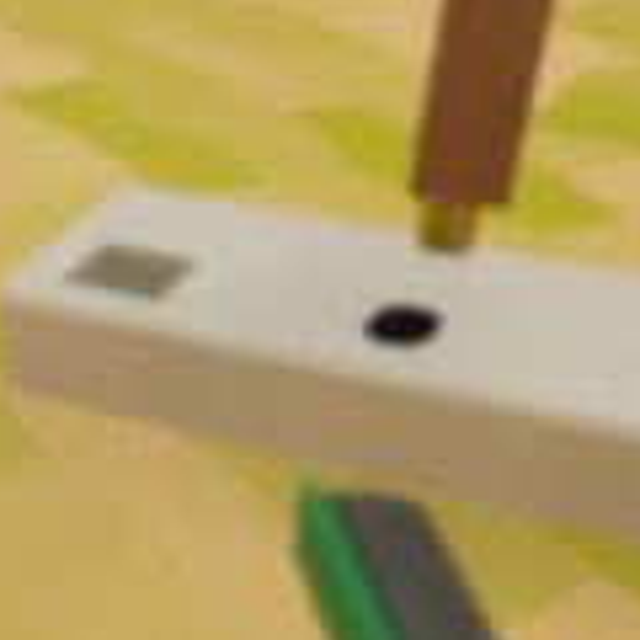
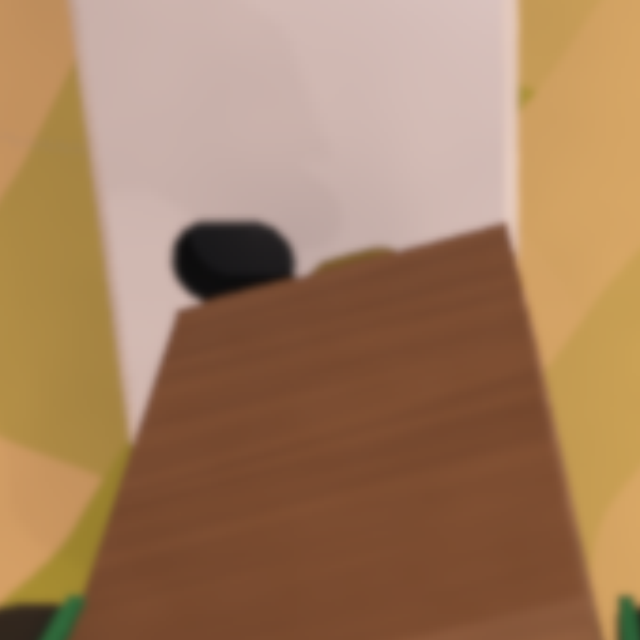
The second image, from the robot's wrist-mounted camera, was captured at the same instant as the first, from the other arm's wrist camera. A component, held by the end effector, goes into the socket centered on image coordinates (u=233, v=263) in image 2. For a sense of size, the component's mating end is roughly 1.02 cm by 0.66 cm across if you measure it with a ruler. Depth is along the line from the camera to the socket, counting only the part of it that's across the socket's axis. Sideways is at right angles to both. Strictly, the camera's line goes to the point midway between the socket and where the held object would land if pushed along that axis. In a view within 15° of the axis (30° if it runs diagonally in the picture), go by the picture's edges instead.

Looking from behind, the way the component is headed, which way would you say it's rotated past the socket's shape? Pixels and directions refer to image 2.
Counterclockwise.

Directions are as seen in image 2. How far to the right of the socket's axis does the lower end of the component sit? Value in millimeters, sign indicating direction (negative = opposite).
11.1

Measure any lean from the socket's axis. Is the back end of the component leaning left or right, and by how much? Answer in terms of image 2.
Right, 5°

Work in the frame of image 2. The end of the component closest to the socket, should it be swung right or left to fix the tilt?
It should be swung right.

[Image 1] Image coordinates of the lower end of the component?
(443, 242)

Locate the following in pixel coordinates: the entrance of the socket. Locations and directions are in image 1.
(403, 325)

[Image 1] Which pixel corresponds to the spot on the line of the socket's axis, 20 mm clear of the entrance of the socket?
(424, 157)

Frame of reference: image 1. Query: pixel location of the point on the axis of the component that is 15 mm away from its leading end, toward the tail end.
(469, 116)

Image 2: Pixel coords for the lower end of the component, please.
(361, 285)

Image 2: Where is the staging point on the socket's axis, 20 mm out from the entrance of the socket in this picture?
(189, 336)

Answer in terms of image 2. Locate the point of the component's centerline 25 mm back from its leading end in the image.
(356, 400)

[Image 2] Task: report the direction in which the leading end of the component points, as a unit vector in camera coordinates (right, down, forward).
[-0.08, -0.52, 0.85]

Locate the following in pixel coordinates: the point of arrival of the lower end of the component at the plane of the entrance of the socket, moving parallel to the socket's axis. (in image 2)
(367, 267)

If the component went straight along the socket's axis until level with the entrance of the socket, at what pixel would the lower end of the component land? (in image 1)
(437, 284)

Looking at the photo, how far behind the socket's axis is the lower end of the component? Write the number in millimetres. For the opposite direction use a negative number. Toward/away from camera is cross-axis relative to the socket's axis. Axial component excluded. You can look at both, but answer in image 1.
11.9
